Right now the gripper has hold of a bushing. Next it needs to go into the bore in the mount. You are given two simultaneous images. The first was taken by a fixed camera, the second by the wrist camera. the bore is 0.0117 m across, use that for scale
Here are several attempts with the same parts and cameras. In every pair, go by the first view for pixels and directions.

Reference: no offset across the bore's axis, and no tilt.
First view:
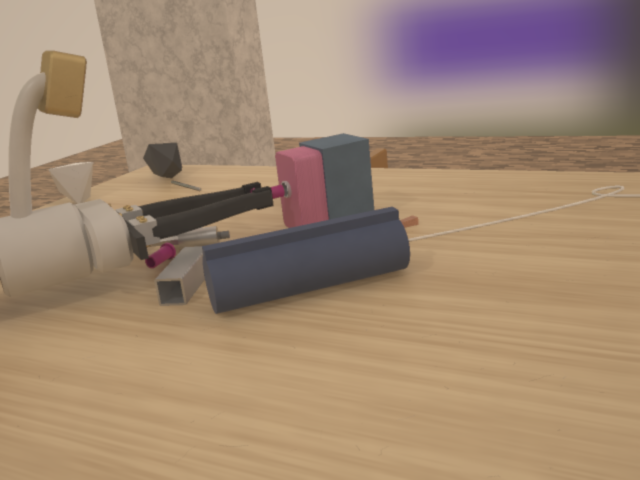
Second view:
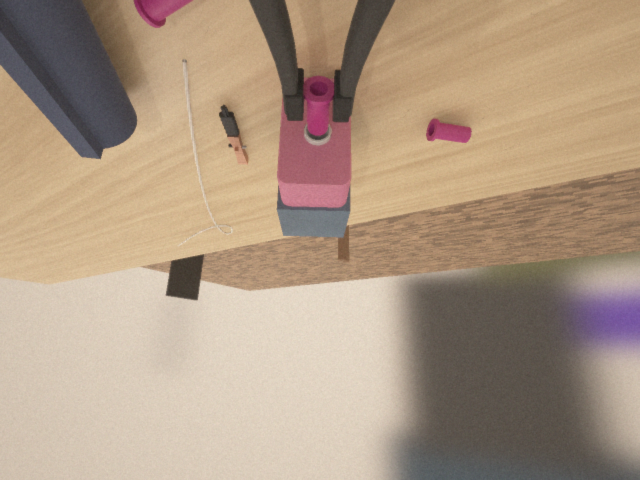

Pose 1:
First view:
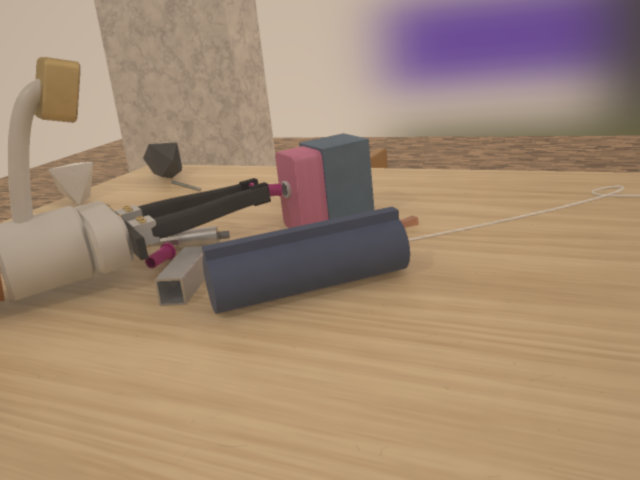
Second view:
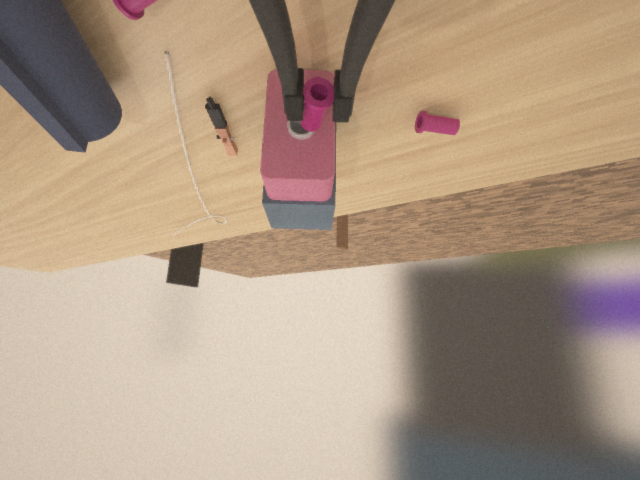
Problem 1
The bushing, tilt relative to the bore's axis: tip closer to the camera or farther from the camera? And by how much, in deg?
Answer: closer, 6°

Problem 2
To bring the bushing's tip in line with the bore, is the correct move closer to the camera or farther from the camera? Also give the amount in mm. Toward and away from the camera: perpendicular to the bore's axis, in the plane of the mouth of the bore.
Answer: closer, 5 mm
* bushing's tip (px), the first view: (280, 189)
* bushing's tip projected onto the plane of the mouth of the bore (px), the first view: (282, 189)

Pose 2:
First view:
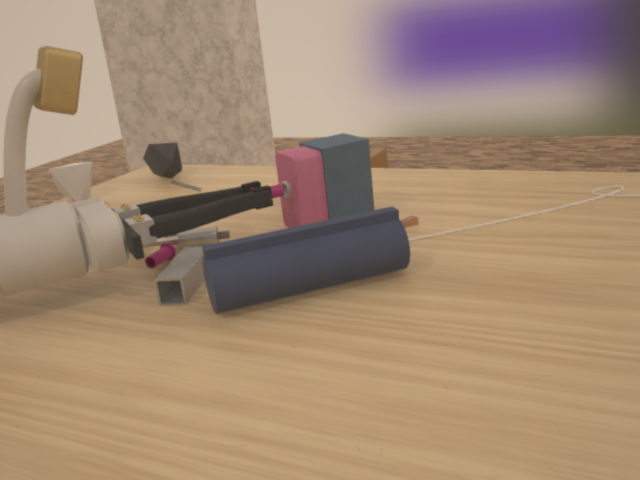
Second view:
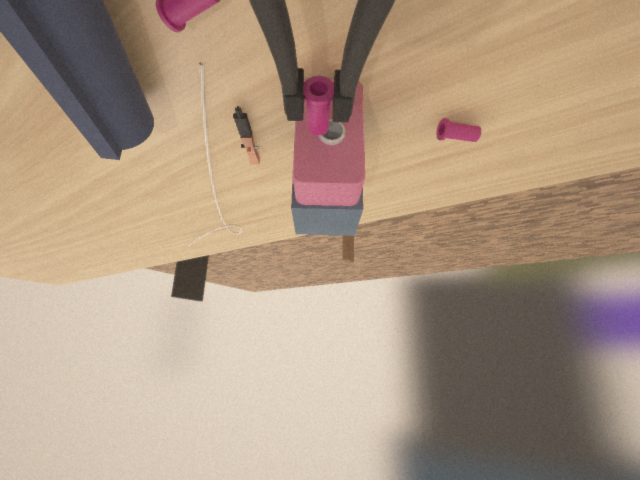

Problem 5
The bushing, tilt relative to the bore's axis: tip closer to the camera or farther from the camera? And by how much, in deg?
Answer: 0°

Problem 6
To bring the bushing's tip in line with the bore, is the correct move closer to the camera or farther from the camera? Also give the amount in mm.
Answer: farther, 7 mm
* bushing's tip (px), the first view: (281, 189)
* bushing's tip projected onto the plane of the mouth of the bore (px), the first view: (288, 188)

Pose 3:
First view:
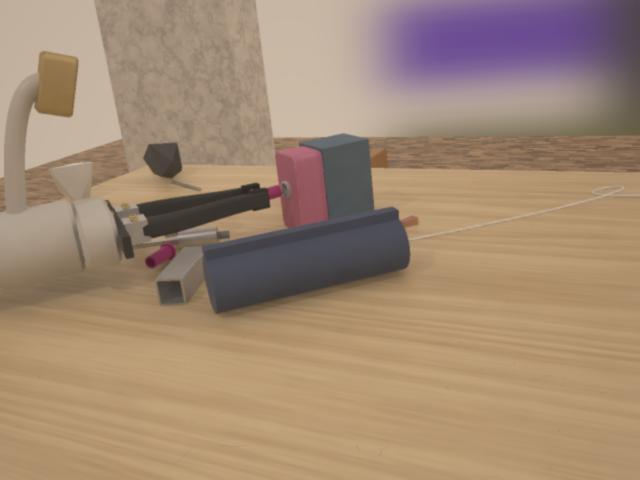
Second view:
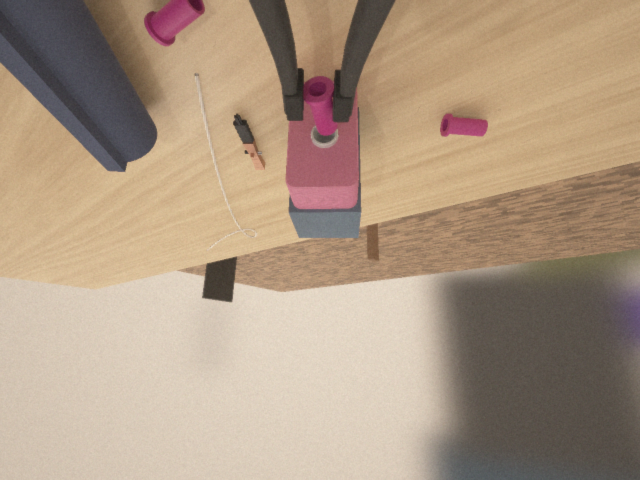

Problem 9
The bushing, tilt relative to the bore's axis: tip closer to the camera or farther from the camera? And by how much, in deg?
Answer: farther, 6°

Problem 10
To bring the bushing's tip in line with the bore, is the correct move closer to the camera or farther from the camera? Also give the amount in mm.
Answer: closer, 2 mm
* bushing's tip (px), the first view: (278, 190)
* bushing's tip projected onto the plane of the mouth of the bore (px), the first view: (283, 189)
